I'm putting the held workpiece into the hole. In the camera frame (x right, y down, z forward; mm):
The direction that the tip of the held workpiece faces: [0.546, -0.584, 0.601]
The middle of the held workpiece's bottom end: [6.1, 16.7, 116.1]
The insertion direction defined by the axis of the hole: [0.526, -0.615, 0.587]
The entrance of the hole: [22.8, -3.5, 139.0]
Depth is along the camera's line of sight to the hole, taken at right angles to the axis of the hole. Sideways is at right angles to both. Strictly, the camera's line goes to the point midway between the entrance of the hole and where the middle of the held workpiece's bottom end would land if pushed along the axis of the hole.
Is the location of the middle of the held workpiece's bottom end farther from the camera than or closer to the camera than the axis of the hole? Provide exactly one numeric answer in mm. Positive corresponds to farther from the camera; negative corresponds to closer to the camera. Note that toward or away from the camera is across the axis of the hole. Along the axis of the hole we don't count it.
-3.0
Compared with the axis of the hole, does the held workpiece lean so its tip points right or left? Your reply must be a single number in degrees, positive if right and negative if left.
2
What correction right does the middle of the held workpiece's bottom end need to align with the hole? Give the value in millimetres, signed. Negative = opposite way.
-0.9
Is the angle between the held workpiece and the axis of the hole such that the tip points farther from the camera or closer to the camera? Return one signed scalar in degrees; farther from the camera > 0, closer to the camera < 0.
1
